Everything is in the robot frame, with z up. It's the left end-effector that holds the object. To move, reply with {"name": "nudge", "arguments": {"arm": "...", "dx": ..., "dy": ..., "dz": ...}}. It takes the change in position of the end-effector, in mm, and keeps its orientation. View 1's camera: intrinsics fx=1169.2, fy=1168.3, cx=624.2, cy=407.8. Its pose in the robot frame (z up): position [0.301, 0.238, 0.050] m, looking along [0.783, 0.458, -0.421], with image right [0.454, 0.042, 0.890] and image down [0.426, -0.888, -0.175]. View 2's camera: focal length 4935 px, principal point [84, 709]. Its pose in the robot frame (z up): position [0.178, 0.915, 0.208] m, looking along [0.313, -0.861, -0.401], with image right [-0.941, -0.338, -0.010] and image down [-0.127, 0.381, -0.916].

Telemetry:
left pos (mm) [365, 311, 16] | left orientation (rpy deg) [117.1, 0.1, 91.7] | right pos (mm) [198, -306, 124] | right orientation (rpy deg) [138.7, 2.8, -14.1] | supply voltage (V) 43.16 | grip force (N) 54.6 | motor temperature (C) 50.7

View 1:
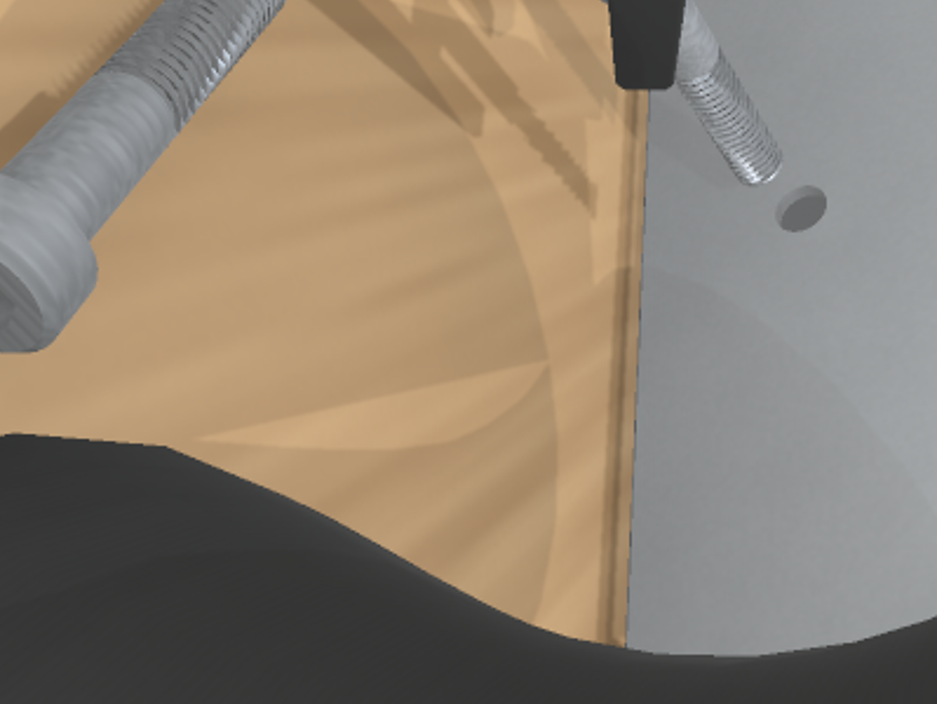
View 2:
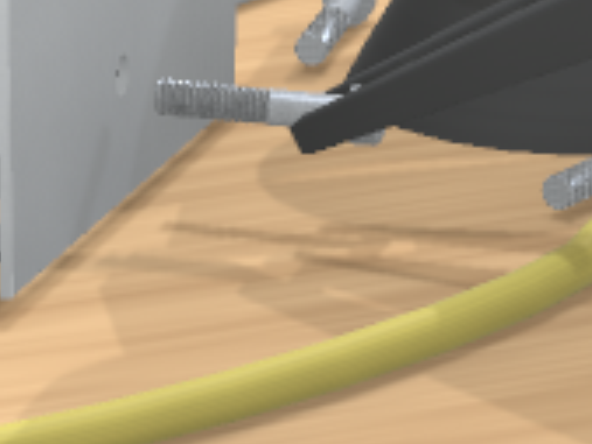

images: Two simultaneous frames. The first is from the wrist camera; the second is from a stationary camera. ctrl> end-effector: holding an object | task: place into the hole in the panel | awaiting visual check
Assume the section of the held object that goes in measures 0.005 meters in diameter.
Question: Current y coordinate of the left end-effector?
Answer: 311
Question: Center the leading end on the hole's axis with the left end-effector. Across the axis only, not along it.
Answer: {"name": "nudge", "arguments": {"arm": "left", "dx": 0, "dy": -2, "dz": 2}}
